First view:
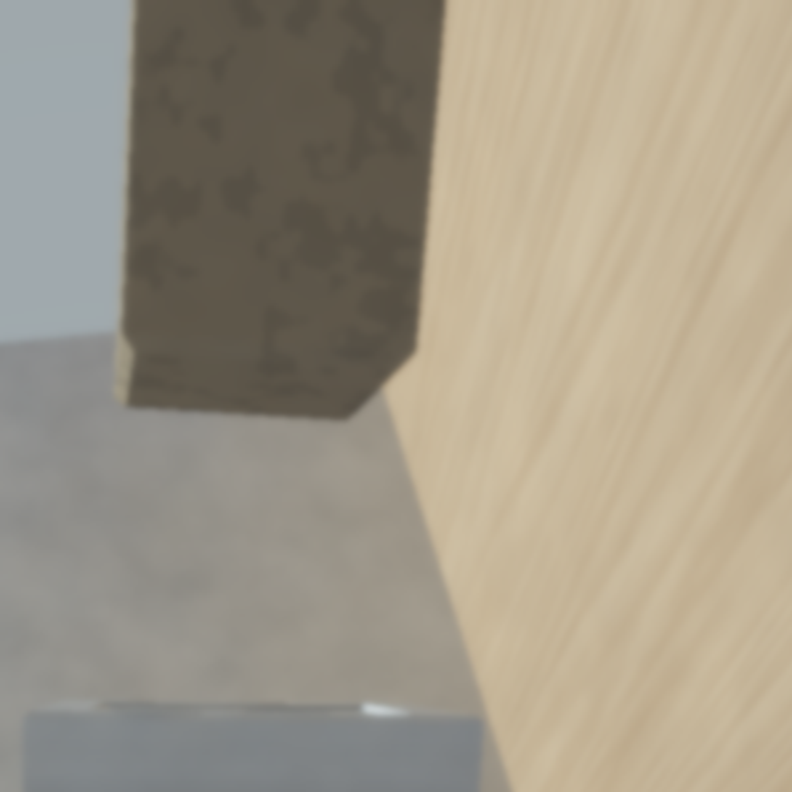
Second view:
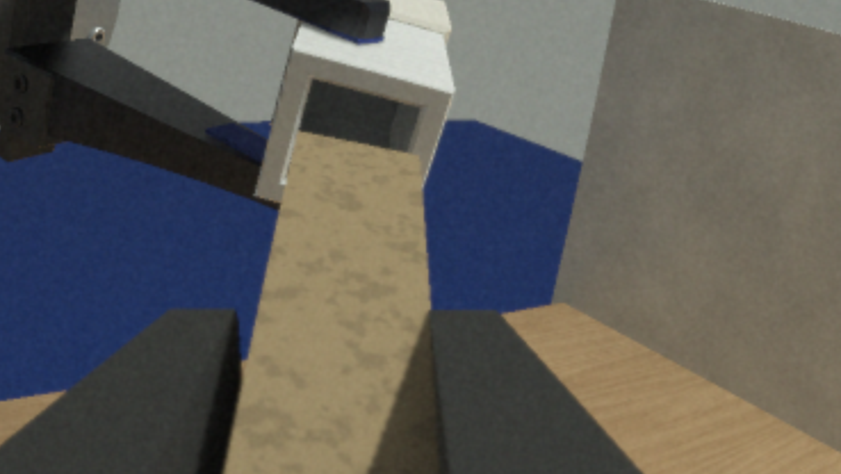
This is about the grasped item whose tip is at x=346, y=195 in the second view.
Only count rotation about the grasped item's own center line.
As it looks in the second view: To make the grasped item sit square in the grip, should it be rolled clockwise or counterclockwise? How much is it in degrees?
13° counterclockwise
